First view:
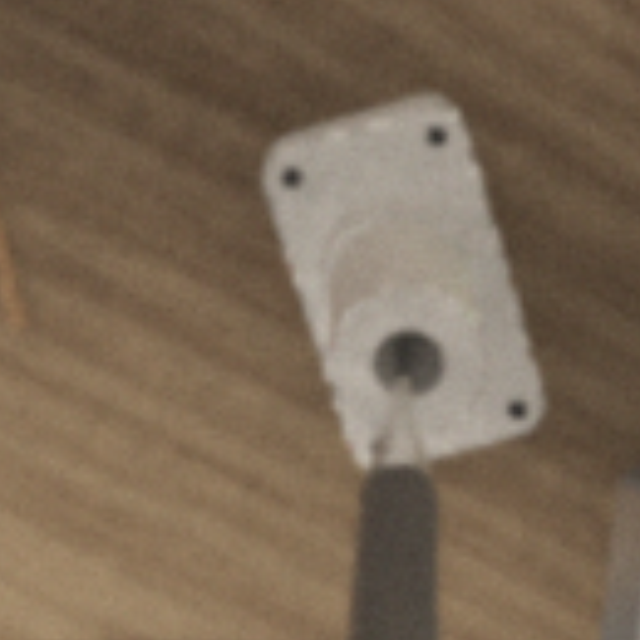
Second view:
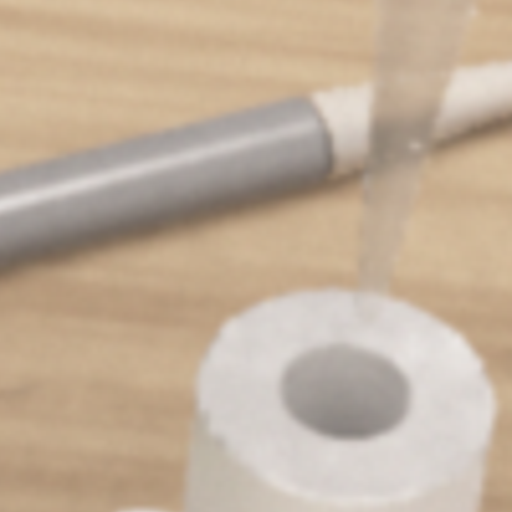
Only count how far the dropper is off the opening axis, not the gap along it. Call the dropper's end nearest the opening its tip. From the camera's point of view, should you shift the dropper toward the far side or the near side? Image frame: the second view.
The near side
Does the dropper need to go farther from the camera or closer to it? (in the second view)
Closer to the camera, by 0.9 mm.
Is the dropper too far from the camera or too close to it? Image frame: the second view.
Too far from the camera, by 0.9 mm.
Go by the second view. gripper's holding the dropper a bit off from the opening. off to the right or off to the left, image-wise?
to the right
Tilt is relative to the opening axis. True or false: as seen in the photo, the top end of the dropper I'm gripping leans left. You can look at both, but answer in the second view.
False
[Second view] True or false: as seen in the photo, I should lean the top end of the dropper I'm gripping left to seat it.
True
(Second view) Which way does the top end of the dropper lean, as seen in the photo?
Right
